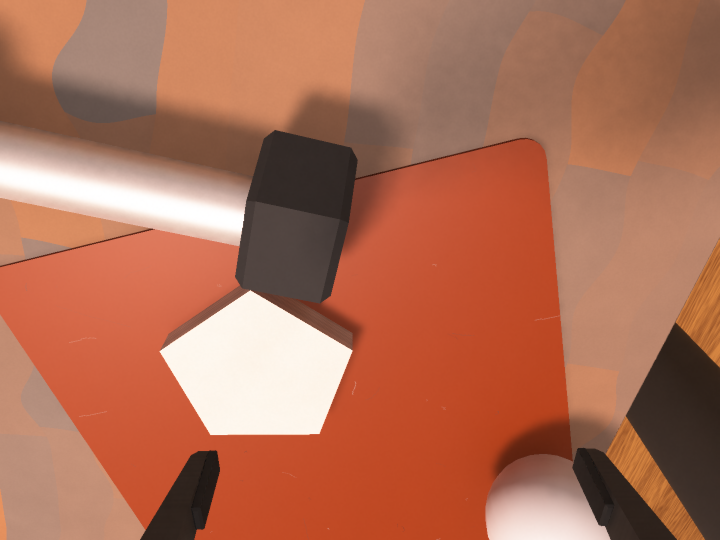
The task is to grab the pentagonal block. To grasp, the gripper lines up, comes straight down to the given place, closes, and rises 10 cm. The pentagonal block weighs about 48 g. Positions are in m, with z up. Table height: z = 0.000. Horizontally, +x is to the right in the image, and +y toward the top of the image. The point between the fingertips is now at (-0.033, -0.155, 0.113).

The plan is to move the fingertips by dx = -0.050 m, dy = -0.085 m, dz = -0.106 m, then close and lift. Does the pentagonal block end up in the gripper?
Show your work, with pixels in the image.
Open fingertips: (182, 412) and (346, 411)
Their height above the table: 0.007 m
Way in: clear.
The fingers overlap it by 0.005 m from their tips.
Width at the pads: 0.056 m
Once gripped, the pads press on it about 20° from head-on.
Weight: about 48 g
Center of mass: (261, 366), 0.026 m horizontally from the middle of where it's gripped
The pads can hold that.
Answer: Yes.
